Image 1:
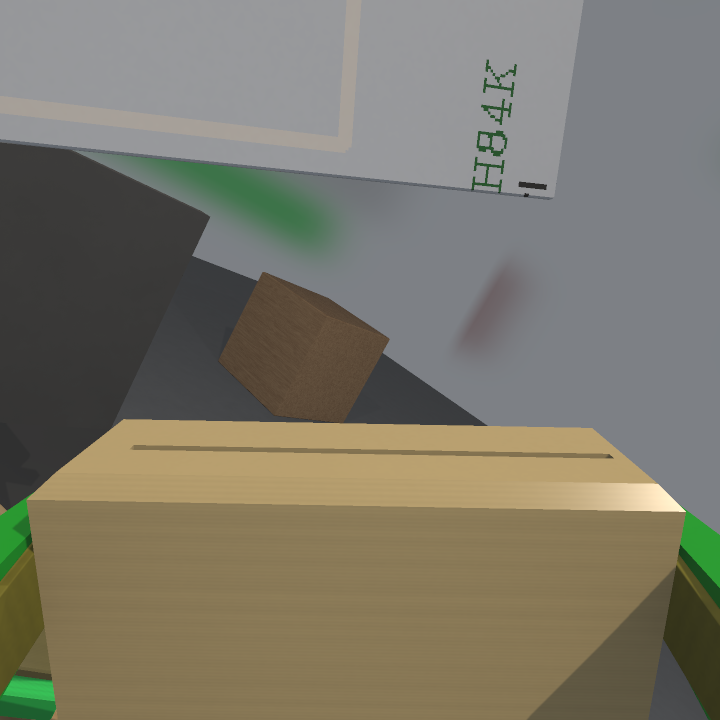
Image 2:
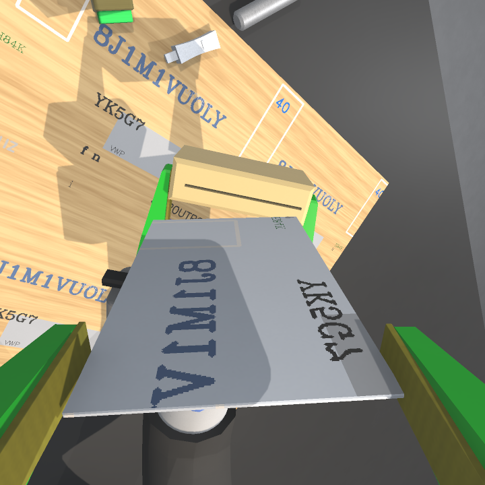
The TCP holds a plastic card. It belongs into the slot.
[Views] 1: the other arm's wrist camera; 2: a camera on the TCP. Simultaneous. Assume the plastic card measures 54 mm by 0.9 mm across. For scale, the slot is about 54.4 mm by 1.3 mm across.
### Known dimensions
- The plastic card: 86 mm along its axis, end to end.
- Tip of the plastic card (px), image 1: [304, 174]
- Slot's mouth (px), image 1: [371, 451]
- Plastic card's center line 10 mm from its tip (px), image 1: [310, 61]
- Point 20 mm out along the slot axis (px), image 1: [376, 273]
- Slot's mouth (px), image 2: [244, 197]
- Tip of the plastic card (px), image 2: [225, 219]
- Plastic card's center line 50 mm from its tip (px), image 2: [230, 287]
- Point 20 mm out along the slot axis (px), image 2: [244, 211]
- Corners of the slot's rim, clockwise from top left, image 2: [187, 184], [299, 207], [299, 210], [186, 186]
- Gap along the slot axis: 29.6 mm
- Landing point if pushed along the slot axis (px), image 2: [227, 196]
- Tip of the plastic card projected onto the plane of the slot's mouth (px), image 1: [306, 455]
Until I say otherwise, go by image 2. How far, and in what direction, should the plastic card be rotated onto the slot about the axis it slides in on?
12.3 degrees clockwise
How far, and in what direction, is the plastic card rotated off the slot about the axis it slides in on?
12.3 degrees counterclockwise
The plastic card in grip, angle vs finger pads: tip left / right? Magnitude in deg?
Left, 3.4 deg
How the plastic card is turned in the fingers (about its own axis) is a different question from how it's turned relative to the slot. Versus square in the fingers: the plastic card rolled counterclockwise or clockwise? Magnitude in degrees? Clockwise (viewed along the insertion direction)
Counterclockwise, 1.0 deg
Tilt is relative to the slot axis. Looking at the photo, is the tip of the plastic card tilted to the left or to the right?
To the left.
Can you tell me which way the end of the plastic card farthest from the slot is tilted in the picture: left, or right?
Right
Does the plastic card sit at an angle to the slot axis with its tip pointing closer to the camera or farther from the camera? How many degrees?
Farther, 0.4 deg
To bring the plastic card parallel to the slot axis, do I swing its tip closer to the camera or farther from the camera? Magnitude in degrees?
Closer, 0.4 deg
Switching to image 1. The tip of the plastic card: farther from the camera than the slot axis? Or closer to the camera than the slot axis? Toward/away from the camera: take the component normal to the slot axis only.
Closer
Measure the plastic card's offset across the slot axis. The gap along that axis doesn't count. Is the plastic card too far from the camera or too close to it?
Too close to the camera, by 1.0 mm.
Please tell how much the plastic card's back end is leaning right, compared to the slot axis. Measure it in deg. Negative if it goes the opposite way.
3.3
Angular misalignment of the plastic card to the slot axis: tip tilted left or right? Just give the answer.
Left
